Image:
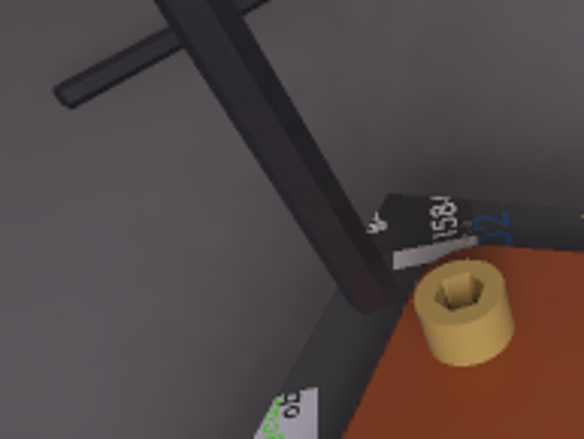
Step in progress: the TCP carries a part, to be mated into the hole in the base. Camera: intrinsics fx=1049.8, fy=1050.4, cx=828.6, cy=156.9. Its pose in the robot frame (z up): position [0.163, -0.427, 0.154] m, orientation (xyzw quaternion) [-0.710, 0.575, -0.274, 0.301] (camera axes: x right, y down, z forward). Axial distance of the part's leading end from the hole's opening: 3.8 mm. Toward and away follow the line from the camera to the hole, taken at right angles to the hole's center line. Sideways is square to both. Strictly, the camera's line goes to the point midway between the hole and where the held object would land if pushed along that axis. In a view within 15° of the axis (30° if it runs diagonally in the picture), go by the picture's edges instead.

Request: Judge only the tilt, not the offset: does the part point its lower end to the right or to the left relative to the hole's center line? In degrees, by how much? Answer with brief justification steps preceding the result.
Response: Lower end at (375, 297)
30 mm back along its center line: (264, 115)
If it were straight, that would be at (304, 107)
The difference has a component of 41.5 px to the left
At about 10.77 px/mm, that's 41.5 / 10.77 = 3.9 mm
Its upper end leans asin(3.9 / 30) = 7° that way, so its lower end points to the right
Answer: Right, 7 deg
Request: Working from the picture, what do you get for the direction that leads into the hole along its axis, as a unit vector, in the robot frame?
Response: [0.00, 0.00, -1.00]
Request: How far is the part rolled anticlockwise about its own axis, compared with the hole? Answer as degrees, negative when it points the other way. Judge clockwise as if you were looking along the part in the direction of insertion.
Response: -1
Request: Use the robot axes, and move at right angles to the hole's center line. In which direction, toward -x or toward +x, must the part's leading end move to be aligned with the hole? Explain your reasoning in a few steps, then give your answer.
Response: Move to the right ≈ 9.4 mm, along [0.64, -0.77, 0.00]
Move away from the viewer ≈ 0.0 mm, along [0.77, 0.64, 0.00]
x: 9.4 × 0.64 + 0.0 × 0.77 = 6.0 mm
Answer: +x
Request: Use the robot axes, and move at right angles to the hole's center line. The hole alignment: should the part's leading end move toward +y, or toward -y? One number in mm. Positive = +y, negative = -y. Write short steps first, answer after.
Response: Move to the right ≈ 9.4 mm, along [0.64, -0.77, 0.00]
Move away from the viewer ≈ 0.0 mm, along [0.77, 0.64, 0.00]
y: 9.4 × -0.77 + 0.0 × 0.64 = -7.2 mm
Answer: -7.2
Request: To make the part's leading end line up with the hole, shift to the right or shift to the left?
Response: Right
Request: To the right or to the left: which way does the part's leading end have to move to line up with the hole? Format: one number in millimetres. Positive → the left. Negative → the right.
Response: -9.4
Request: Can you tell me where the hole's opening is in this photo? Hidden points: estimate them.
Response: (459, 291)
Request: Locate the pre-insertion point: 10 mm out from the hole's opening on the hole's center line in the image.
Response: (443, 237)
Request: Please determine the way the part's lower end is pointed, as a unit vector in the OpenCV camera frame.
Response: [0.08, 0.72, 0.69]
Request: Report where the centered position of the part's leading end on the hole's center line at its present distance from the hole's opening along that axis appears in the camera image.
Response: (453, 272)
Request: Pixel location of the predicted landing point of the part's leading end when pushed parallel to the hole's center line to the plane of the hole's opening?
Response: (383, 317)
